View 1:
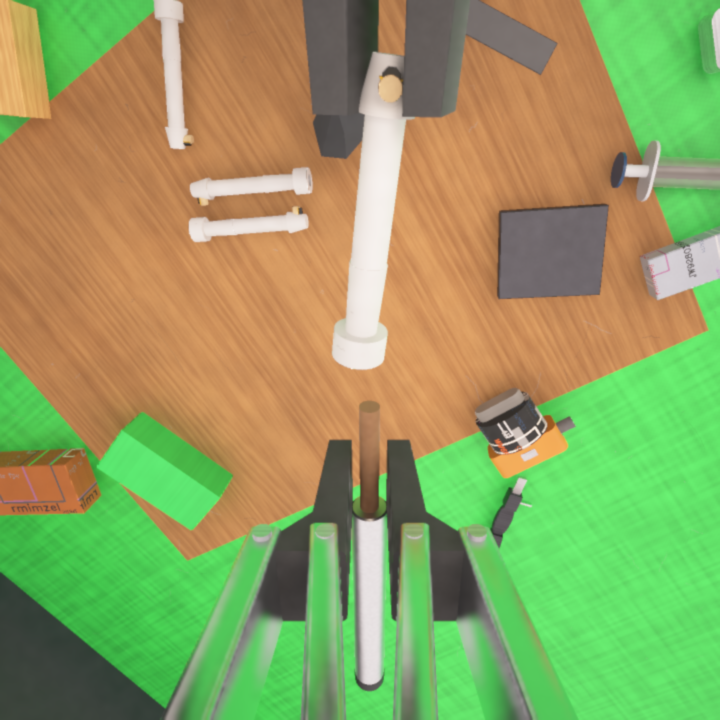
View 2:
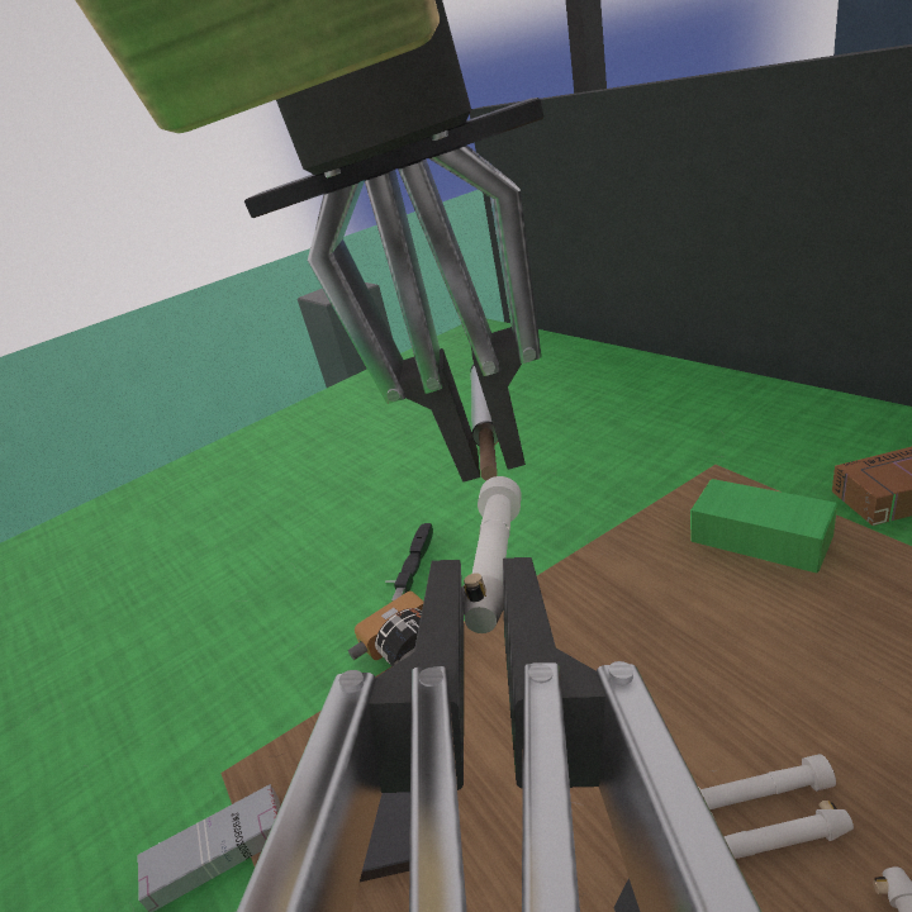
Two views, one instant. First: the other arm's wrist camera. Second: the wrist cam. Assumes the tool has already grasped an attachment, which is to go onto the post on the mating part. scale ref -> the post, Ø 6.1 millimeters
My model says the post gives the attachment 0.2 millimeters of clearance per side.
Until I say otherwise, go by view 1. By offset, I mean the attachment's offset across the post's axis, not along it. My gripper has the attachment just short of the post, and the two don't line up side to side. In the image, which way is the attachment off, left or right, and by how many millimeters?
Left, 3 mm
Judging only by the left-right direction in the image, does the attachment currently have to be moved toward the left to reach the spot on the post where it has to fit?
No
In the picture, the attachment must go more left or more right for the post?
More right
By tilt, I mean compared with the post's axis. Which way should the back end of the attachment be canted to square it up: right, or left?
It should be canted left.
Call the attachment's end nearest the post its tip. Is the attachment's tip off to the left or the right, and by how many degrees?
The left, 6°
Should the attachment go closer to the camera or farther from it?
Closer
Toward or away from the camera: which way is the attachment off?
Away from the camera
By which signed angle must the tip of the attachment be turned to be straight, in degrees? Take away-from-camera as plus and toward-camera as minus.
-2°
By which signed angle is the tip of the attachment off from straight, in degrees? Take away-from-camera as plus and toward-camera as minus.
+2°
